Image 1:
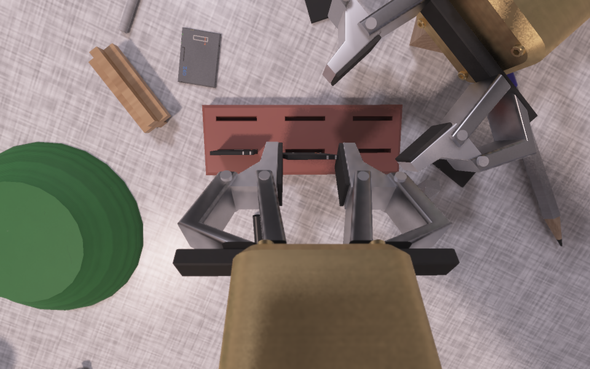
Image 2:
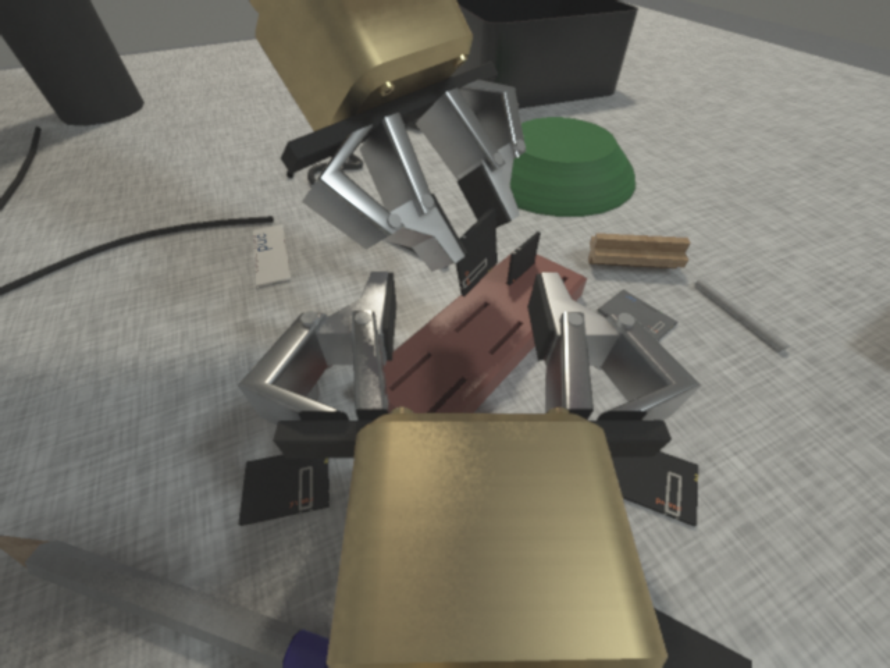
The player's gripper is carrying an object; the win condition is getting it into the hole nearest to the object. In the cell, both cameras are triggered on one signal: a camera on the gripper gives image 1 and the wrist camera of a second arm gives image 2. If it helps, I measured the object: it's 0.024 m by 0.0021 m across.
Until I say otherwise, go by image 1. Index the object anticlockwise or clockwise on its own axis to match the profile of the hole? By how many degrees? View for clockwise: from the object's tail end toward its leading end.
1° anticlockwise

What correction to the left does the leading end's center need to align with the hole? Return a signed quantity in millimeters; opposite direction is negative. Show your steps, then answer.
Leading end at (297, 154), hole at (305, 151)
Gap along the axis ≈ 19.3 mm
Pushed straight in, it lands at (296, 152)
Its miss has a component of 8.9 px to the left
Scale that way ≈ 1.6 px/mm
Offset = 8.9 / 1.6 = 5.6 mm
Final answer: -5.6

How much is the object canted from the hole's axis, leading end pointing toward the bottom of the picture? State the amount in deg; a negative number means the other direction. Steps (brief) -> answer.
Leading end at (297, 154)
30 mm back along its center line: (312, 157)
If it were straight, that would be at (299, 157)
The difference has a component of 0.6 px toward the top of the picture
At about 2.21 px/mm, that's 0.6 / 2.21 = 0.3 mm
Its tail end leans asin(0.3 / 30) = 1° that way, so its leading end points toward the bottom of the picture
Final answer: 1

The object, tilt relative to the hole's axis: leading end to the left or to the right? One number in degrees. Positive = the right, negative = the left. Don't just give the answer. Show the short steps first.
Leading end at (297, 154)
30 mm back along its center line: (312, 157)
If it were straight, that would be at (299, 157)
The difference has a component of 13.6 px to the right
At about 2.2 px/mm, that's 13.6 / 2.2 = 6.2 mm
Its tail end leans asin(6.2 / 30) = 12° that way, so its leading end points to the left
Final answer: -12
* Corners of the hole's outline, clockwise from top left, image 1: (285, 149), (324, 149), (324, 153), (285, 153)
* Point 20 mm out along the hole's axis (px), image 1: (307, 152)
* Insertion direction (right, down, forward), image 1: [-0.03, -0.16, 0.99]
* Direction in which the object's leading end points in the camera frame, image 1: [-0.23, -0.15, 0.96]
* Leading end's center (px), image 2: (479, 279)
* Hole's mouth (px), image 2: (471, 316)
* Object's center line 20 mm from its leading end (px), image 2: (476, 248)
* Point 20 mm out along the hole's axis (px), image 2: (473, 285)
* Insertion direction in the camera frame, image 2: [0.01, 0.65, 0.76]
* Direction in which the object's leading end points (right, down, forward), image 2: [0.14, 0.51, 0.85]
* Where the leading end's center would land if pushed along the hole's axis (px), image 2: (477, 309)

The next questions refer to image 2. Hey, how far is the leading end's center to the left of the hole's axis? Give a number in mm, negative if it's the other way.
-2.5
